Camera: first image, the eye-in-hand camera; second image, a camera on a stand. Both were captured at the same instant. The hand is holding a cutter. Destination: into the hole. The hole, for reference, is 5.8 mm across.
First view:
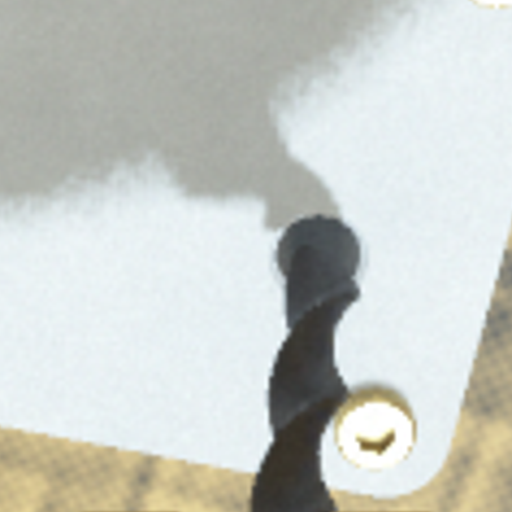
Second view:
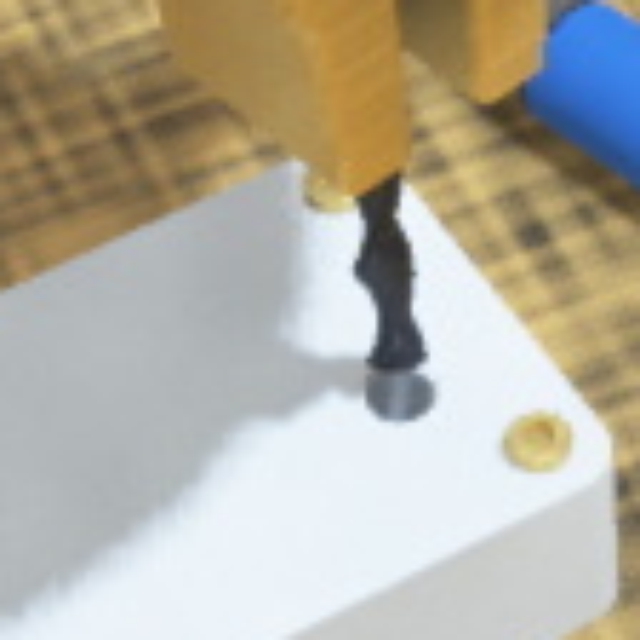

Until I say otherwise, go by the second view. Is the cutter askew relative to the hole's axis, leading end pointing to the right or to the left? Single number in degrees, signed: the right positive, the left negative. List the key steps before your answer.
Leading end at [397, 360]
20 mm back along its center line: [375, 215]
If it were straight, that would be at [380, 193]
The difference has a component of 6.7 px to the left
At about 12.77 px/mm, that's 6.7 / 12.77 = 0.5 mm
Its back end leans asin(0.5 / 20) = 1° that way, so its leading end points to the right
So: 1
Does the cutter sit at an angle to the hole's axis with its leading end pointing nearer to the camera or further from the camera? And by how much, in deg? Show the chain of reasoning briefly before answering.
Leading end at [397, 360]
20 mm back along its center line: [375, 215]
If it were straight, that would be at [380, 193]
The difference has a component of 20.5 px nearer to the camera
At about 9.35 px/mm, that's 20.5 / 9.35 = 2.2 mm
Its back end leans asin(2.2 / 20) = 6° that way, so its leading end points further from the camera
So: 6° further
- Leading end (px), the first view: [325, 271]
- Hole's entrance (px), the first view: [318, 258]
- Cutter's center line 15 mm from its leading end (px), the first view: [309, 388]
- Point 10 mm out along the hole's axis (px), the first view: [321, 322]
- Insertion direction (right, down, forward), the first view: [0.00, -0.47, 0.88]
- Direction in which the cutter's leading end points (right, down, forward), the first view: [0.09, -0.53, 0.84]
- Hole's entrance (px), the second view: [399, 391]
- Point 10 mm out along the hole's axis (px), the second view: [391, 310]
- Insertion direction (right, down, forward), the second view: [0.00, 0.69, 0.72]
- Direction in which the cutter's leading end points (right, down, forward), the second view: [0.01, 0.60, 0.80]
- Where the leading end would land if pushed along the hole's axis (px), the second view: [399, 385]
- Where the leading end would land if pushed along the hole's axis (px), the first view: [324, 251]
